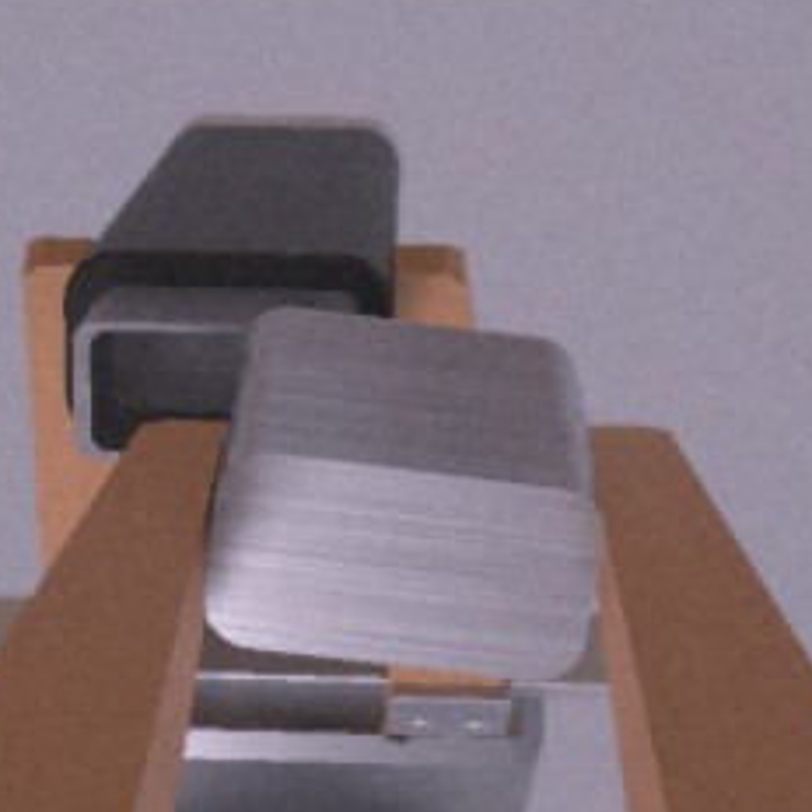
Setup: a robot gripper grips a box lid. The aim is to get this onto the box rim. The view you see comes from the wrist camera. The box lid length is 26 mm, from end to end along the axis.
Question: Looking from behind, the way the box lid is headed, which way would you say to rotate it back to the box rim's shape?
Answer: Counterclockwise.
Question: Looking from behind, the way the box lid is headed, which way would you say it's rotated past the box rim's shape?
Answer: Clockwise.
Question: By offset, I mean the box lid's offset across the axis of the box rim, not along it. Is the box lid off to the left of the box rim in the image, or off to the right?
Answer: It's off to the right.
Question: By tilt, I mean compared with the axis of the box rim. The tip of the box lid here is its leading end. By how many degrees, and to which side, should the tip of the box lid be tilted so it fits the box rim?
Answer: 2° to the right
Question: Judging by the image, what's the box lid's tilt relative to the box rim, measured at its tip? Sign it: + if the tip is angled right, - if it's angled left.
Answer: -2°
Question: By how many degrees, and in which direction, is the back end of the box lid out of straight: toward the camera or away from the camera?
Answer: 10°, away from the camera
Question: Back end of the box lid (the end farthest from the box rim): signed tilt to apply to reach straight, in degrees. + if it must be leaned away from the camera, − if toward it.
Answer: -10°
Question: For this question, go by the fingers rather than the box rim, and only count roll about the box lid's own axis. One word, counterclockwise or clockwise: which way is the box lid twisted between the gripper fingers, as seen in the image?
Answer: clockwise
